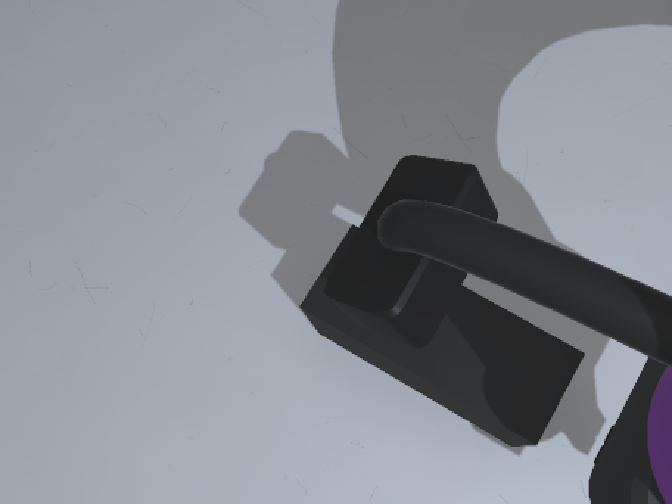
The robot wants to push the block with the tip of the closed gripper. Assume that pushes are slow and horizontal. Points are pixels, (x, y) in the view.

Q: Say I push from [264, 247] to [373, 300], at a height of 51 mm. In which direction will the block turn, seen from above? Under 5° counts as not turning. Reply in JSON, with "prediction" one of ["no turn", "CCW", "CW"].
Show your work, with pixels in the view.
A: In the view, it goes mostly right.
The center of mass is at [437, 342]. Projected to the push's height, it's at [439, 333].
The push's line passes through the center of mass.
Pushing right, through the center of mass, slides it with almost no turn.
Answer: {"prediction": "no turn"}
